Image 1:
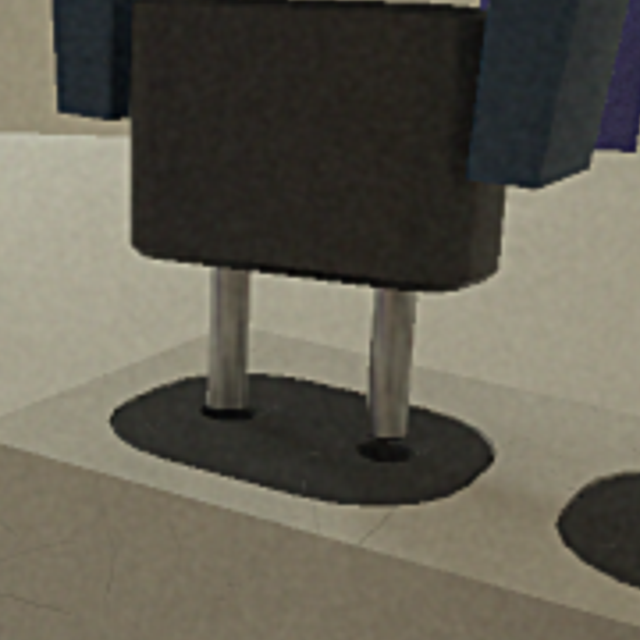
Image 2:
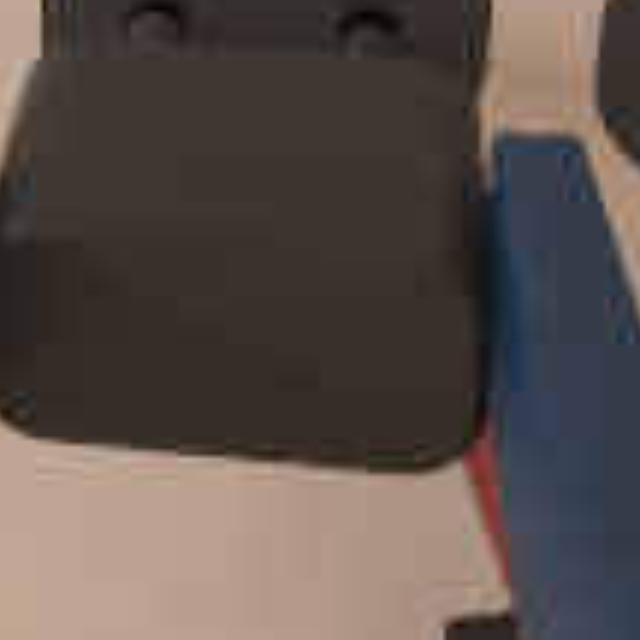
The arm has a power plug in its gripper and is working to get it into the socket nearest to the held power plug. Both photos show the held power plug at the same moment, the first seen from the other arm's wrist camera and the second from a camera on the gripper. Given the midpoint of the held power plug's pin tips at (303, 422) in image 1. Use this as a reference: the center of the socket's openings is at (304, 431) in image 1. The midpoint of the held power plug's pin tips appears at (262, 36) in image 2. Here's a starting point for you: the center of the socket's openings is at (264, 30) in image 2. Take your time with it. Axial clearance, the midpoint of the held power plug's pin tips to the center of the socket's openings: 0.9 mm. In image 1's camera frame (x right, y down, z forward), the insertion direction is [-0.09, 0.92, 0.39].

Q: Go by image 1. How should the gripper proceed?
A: Tilt the power plug's rear end 5° to the near side, pivoting on its tip. Then guide it straight in.
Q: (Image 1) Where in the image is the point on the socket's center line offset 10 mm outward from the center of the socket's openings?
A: (311, 341)
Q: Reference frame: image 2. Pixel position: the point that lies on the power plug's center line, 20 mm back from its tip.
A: (246, 170)
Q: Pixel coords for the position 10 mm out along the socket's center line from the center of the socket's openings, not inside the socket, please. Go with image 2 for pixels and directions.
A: (264, 101)
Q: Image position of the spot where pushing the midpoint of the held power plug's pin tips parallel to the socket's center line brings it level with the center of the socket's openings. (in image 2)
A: (262, 30)
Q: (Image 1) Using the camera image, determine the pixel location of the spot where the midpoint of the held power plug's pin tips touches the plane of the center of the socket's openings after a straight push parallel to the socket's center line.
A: (303, 430)
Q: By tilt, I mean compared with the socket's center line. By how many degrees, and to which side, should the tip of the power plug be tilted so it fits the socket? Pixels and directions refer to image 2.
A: 4° to the left
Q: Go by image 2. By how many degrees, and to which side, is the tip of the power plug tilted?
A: 4° to the right
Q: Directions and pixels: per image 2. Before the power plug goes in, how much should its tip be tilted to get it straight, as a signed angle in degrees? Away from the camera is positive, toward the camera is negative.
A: -4°
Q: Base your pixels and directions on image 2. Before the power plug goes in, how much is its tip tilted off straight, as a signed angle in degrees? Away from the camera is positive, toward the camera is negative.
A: +4°
